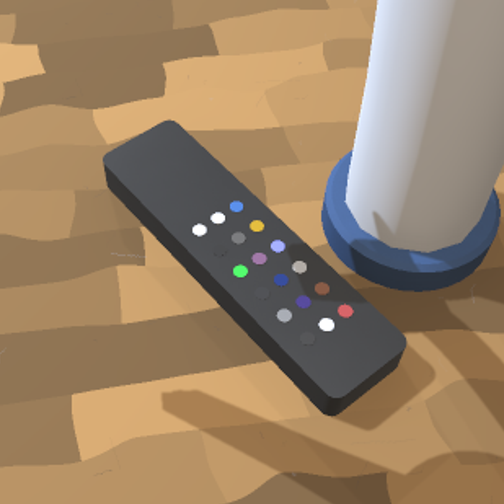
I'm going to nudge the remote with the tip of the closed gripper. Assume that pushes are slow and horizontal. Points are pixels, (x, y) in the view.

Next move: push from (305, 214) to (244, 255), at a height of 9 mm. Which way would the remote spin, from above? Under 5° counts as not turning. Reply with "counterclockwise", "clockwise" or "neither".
neither

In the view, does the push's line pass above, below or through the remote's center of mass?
Through it
